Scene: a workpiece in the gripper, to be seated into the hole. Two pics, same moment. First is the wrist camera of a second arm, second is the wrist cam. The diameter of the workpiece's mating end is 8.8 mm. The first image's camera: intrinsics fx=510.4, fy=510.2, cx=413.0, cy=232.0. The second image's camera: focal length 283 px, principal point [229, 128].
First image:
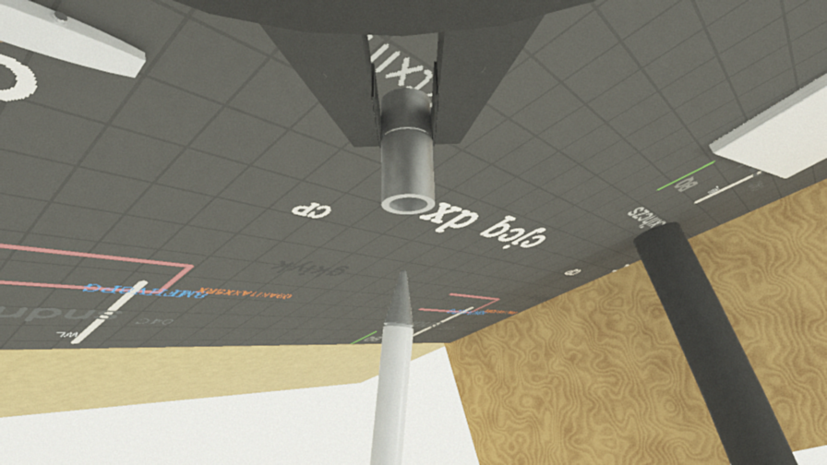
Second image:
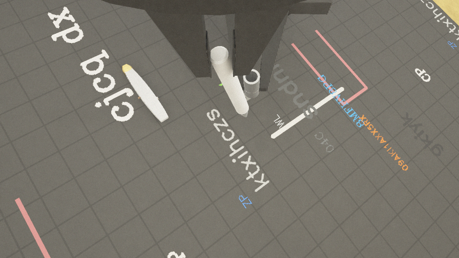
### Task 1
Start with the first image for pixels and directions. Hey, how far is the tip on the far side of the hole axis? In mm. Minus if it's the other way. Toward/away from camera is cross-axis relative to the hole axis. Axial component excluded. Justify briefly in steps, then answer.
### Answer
The first image: tip at [403, 270], hole at [408, 204]
The second image: tip at [245, 116], hole at [251, 76]
Let g be the gap along the axis, d the offset away from the first image's camera, and s the offset to the right in the first image
s ≈ -1.7 mm
In the first image it looks 20.7 mm out along the axis: 0.93 g + 0.37 d = 20.7
In the second image it looks -28.7 mm out along the axis: 0.44 g - 0.89 d - 0.07 s = -28.7
Solving: g = 7.8 mm, d = 36.3 mm
So: 36.3

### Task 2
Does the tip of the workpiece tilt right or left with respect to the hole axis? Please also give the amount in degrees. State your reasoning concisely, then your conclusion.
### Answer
Tip at [403, 270]
50 mm back along its center line: [387, 442]
If it were straight, that would be at [407, 443]
The difference has a component of 19.6 px left
At about 3.55 px/mm, that's 19.6 / 3.55 = 5.5 mm
Its back end leans asin(5.5 / 50) = 6° that way, so its tip points right
So: right, 6°

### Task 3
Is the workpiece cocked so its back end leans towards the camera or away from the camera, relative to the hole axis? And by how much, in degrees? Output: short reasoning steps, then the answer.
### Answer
If it were straight, the workpiece would be seen about 75° from end-on
It's seen about 76° from end-on
Its back end leans 76 - 75 = 1° away from the camera, so its tip points towards the camera
So: away, 1°
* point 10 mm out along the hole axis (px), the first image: [409, 242]
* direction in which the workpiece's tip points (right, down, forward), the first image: [0.08, -0.95, 0.31]
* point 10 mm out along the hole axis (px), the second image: [251, 70]
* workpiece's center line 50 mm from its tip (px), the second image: [233, 89]
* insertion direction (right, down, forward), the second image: [0.08, 0.27, 0.96]
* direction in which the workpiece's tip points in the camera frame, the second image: [0.19, 0.27, 0.94]
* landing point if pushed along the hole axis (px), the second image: [246, 119]
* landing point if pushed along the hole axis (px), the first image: [403, 247]

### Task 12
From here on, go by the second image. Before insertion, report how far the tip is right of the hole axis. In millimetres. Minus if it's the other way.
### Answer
-5.7

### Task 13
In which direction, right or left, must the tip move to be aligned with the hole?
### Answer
right
